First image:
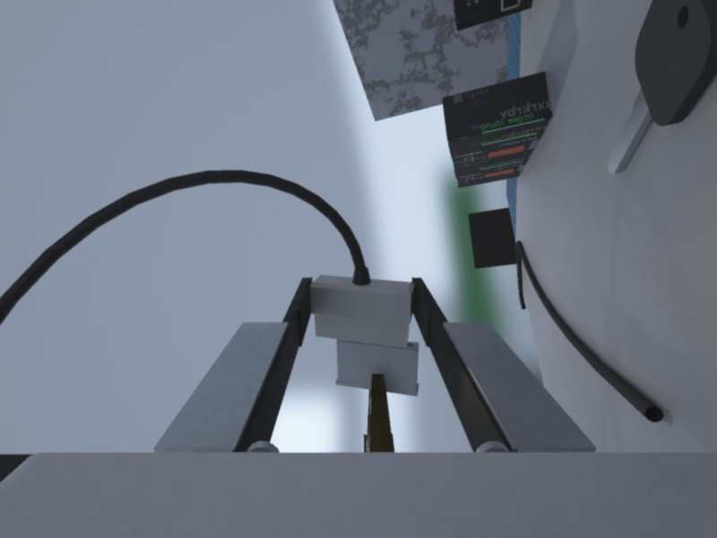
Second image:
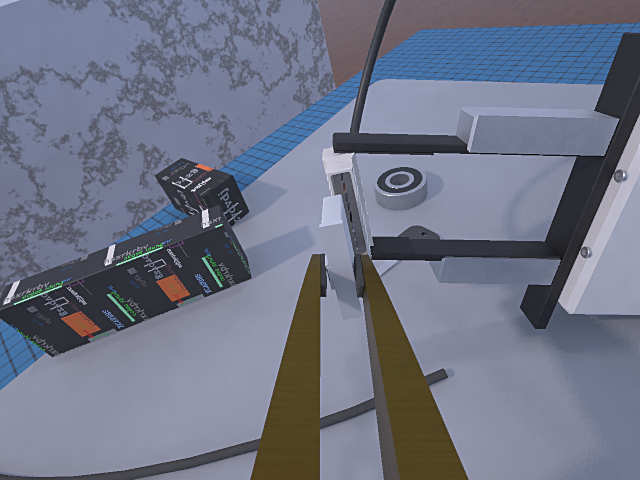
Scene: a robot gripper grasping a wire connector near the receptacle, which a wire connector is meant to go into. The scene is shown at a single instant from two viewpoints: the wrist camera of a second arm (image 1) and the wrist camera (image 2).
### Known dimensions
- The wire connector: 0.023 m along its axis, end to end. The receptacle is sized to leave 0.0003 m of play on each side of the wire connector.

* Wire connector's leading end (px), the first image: (377, 341)
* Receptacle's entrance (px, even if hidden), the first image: (361, 337)
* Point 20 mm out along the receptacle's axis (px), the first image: (362, 376)
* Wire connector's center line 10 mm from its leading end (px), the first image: (377, 360)
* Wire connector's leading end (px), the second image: (341, 238)
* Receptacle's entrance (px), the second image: (350, 218)
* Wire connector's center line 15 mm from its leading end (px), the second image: (342, 261)
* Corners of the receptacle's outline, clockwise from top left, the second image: (330, 175), (349, 171), (368, 256), (350, 260)
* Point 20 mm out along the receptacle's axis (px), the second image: (352, 246)
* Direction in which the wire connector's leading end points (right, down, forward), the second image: [0.04, -0.51, 0.86]
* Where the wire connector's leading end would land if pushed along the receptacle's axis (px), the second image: (341, 234)
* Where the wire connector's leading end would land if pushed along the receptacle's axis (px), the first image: (377, 333)

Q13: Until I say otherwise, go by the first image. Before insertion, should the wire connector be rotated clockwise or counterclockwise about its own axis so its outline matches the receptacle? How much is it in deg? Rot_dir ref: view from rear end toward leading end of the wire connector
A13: 1 deg counterclockwise

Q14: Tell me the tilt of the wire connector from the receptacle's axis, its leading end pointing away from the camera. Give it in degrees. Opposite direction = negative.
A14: 0

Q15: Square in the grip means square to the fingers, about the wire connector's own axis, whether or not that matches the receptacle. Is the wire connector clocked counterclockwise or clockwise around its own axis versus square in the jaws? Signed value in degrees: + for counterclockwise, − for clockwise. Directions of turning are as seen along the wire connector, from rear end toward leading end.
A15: 14

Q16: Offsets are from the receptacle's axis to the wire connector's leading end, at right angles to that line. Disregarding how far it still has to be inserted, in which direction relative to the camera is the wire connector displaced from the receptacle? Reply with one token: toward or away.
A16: away

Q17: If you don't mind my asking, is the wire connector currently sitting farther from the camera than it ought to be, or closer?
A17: farther
